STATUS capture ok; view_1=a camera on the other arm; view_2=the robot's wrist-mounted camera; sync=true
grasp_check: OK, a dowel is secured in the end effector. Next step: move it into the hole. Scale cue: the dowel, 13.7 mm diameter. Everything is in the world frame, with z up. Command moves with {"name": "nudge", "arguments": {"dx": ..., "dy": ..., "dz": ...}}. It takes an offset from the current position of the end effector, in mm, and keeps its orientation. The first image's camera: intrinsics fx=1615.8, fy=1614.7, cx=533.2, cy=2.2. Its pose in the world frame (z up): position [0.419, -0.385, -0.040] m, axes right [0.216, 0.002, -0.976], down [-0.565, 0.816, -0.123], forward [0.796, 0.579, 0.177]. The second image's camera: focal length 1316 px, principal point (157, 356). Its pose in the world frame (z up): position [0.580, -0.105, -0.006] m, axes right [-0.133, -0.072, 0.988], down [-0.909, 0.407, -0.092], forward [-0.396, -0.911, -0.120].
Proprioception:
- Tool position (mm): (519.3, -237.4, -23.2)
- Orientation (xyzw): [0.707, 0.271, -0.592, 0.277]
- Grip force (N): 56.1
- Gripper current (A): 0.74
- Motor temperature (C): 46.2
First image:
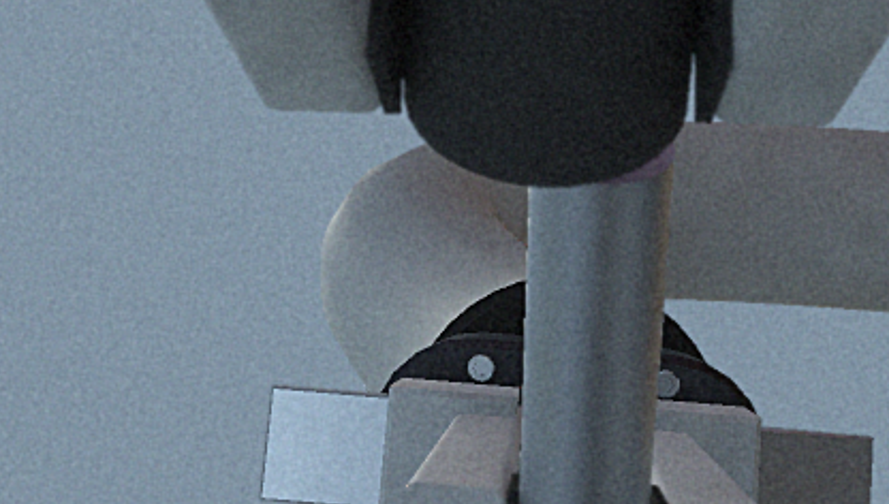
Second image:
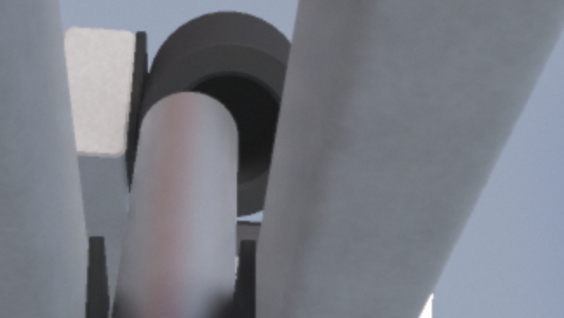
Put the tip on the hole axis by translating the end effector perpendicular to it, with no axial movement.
{"name": "nudge", "arguments": {"dx": -1.6, "dy": -0.2, "dz": 5.4}}
